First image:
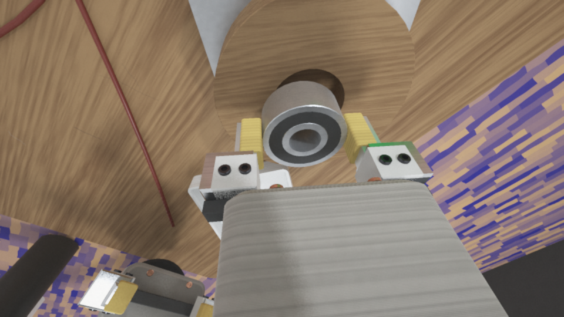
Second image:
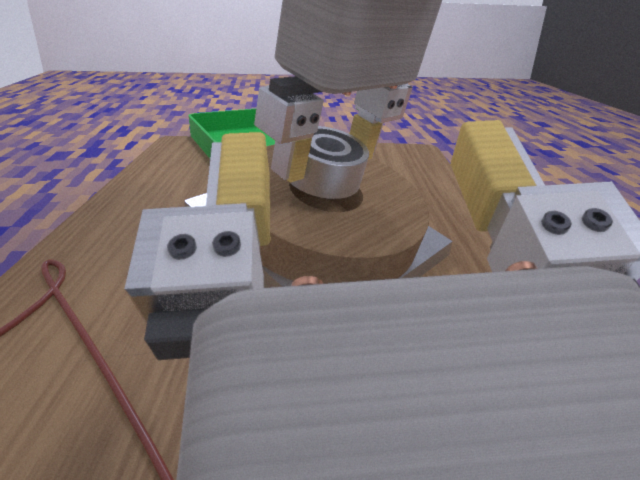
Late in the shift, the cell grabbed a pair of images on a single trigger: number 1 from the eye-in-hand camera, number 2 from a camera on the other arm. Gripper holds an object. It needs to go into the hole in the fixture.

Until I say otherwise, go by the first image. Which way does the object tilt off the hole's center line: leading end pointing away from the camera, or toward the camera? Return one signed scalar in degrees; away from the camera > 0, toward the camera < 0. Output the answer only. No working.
0
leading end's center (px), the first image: (299,116)
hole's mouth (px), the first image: (308,104)
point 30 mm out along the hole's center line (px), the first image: (317,137)
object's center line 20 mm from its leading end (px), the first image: (304,140)
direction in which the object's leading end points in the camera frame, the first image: [-0.08, -0.76, 0.64]
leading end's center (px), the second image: (322,176)
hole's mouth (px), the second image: (326,189)
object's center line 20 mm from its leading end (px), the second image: (329,145)
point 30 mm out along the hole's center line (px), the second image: (337,145)
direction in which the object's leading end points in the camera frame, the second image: [-0.21, 0.79, 0.58]
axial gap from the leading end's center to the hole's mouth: 11.1 mm
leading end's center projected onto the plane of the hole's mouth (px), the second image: (318,192)
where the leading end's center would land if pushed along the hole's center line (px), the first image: (297,105)
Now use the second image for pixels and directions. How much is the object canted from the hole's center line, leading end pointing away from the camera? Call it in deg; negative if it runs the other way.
0
